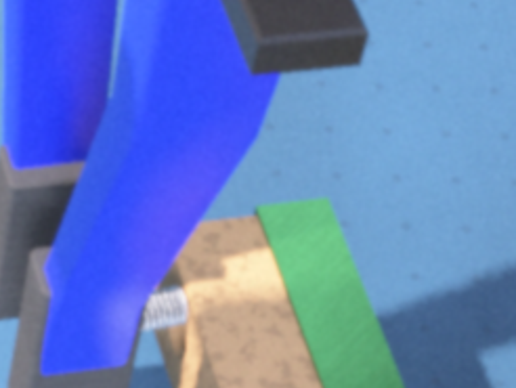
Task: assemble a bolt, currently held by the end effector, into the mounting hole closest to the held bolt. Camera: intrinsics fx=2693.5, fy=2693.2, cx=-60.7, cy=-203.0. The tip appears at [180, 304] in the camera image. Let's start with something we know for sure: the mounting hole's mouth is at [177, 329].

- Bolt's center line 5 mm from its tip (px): [150, 310]
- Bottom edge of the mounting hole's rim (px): [180, 353]
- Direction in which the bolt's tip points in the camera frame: [0.95, -0.13, 0.28]
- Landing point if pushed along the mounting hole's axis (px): [183, 304]

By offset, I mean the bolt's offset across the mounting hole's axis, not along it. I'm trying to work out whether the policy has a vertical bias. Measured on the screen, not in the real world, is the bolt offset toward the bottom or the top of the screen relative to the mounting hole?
Top

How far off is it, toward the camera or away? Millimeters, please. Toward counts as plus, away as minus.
+5 mm
